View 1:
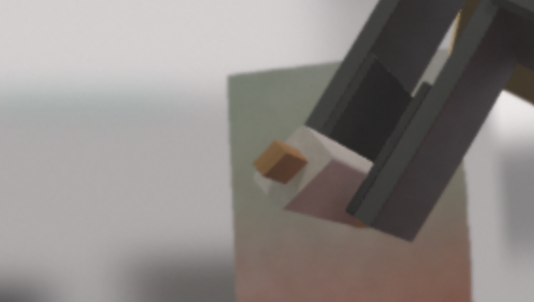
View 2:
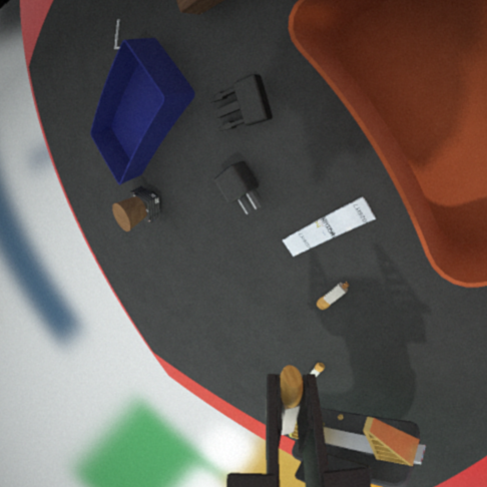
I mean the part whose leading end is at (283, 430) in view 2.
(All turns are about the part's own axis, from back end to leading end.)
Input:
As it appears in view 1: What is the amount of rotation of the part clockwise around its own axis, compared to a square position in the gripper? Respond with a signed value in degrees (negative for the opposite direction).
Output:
15.0
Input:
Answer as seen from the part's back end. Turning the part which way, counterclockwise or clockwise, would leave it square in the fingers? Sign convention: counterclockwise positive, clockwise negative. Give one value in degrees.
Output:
-15.0
